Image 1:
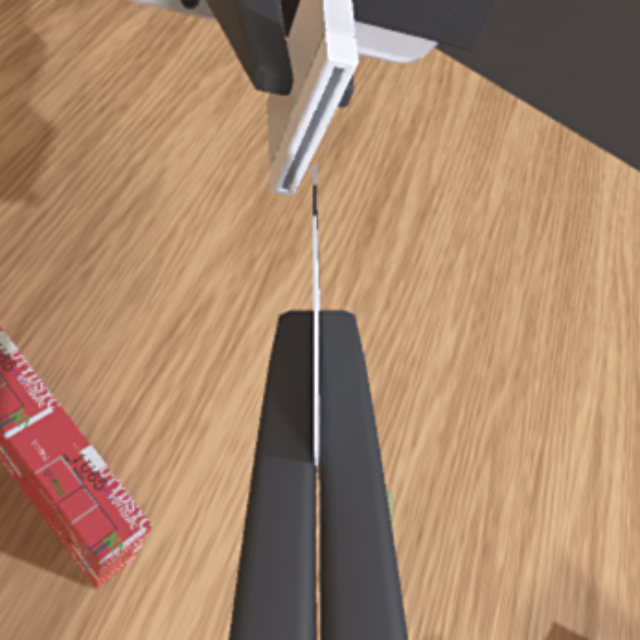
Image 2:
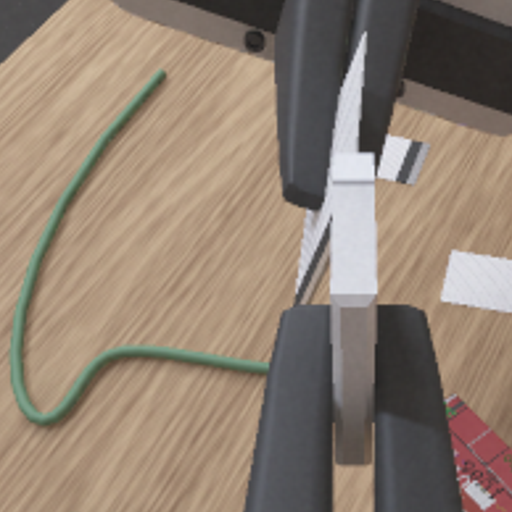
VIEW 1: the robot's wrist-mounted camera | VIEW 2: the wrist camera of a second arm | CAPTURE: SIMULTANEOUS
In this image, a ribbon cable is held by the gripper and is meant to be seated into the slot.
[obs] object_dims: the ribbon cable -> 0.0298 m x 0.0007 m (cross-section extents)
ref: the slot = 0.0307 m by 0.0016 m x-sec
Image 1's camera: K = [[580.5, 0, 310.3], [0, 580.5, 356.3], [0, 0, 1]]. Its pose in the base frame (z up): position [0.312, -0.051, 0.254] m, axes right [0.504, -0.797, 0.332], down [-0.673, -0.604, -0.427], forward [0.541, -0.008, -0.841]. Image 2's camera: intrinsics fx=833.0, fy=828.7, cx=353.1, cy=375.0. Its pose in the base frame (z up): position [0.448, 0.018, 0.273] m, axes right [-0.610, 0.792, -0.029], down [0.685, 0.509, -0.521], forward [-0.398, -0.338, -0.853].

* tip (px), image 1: (316, 214)
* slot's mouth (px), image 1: (308, 138)
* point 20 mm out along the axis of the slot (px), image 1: (314, 238)
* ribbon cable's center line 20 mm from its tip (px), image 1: (316, 310)
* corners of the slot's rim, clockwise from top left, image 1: (334, 68), (344, 70), (287, 191), (280, 189)
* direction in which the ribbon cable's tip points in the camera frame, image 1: [0.00, -0.94, 0.33]
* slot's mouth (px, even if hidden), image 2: (353, 253)
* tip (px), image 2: (317, 283)
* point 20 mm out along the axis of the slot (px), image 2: (353, 159)
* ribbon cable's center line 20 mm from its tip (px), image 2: (327, 198)
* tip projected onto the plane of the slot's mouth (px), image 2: (316, 315)
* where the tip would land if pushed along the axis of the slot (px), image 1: (314, 186)
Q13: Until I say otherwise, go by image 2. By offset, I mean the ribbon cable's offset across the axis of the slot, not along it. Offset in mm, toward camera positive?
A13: -12.9 mm
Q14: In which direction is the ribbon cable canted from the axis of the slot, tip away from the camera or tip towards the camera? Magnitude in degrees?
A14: 1 degree towards
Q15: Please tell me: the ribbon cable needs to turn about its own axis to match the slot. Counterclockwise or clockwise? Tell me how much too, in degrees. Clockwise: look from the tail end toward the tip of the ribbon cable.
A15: 20 degrees clockwise
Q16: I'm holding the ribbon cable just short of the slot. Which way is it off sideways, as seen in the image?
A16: Left.
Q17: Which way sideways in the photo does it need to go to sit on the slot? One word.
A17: right
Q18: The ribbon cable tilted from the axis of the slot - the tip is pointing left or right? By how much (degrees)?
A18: 3 degrees left
